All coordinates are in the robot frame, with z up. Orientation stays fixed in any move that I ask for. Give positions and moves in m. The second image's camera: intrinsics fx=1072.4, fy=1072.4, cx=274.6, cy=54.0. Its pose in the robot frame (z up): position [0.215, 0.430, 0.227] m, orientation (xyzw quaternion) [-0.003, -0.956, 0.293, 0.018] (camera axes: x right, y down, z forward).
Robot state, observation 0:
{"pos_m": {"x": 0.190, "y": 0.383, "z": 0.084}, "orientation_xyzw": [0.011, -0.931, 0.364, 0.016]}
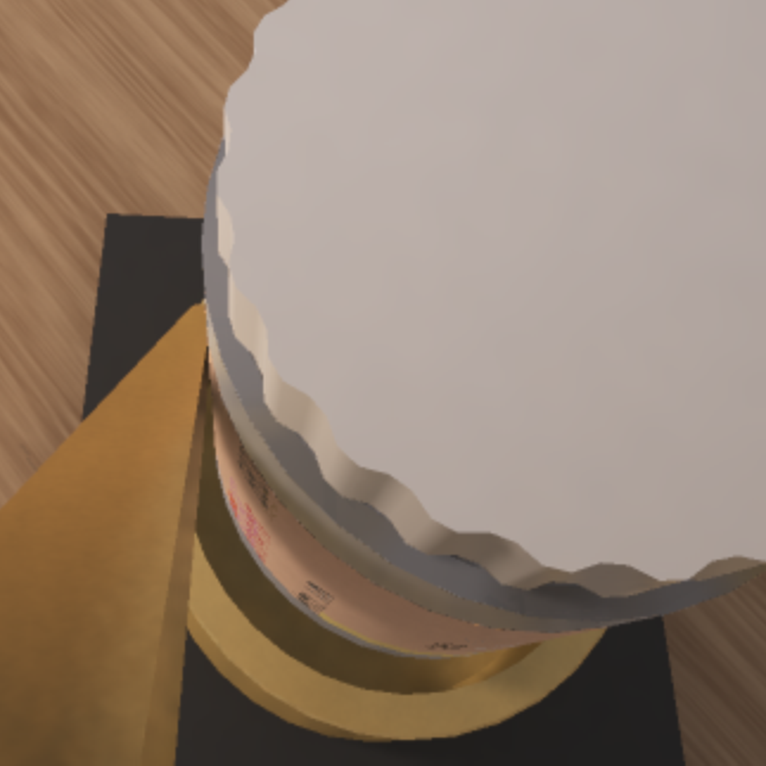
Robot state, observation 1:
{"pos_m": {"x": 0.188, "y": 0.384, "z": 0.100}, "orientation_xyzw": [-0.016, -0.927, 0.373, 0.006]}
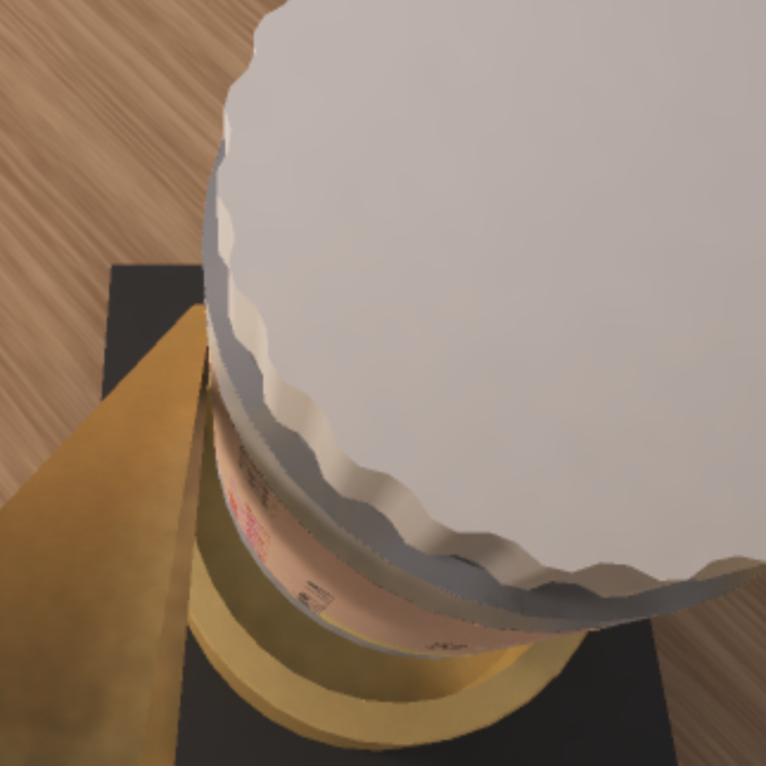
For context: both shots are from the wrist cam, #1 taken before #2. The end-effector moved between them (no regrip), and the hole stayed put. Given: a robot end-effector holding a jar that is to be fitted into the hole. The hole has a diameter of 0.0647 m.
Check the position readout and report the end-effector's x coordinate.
0.188
